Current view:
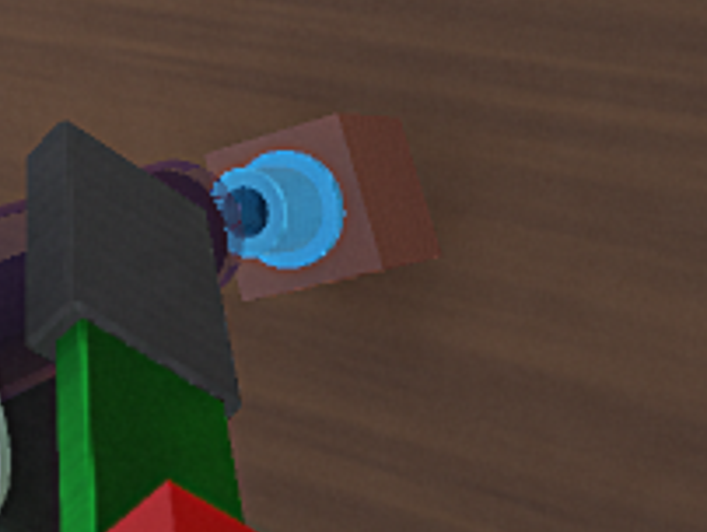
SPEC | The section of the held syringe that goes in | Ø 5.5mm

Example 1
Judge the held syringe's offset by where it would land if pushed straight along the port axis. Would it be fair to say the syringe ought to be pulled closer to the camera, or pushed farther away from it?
pulled
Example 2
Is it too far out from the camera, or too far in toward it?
Too far out from the camera, 1.5 mm.
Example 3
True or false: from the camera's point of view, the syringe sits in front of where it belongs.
False
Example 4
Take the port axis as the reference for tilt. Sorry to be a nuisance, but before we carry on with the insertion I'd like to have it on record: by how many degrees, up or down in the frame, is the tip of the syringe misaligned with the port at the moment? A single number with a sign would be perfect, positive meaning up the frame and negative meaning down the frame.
+6.7°
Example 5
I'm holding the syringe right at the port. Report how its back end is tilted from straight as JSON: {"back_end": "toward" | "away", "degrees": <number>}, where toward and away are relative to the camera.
{"back_end": "toward", "degrees": 2.4}
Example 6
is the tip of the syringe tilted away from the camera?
yes
